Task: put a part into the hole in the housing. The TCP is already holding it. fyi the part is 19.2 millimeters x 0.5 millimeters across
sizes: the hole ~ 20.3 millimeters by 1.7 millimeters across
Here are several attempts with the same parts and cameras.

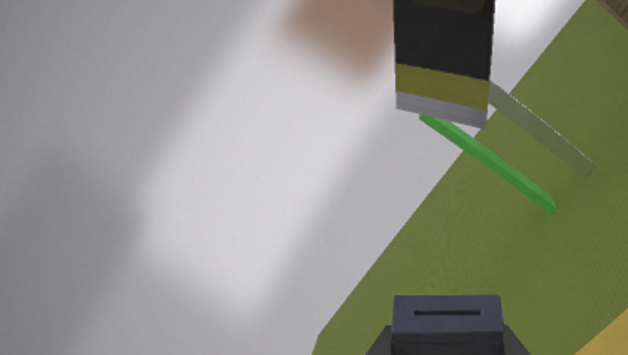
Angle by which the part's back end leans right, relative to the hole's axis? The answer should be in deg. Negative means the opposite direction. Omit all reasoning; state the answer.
0
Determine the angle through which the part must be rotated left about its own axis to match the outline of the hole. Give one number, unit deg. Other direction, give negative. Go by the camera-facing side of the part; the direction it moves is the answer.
-27
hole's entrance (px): (447, 312)
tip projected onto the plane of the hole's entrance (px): (434, 321)

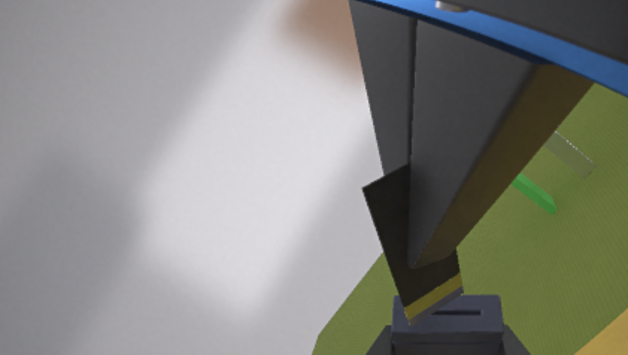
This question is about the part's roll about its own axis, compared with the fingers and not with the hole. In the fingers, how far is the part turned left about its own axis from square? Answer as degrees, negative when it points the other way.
0
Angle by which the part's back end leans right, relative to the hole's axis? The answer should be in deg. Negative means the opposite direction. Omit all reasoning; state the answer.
-9
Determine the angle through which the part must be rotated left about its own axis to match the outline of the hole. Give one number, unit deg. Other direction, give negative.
33
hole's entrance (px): (447, 312)
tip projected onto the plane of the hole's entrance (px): (437, 313)
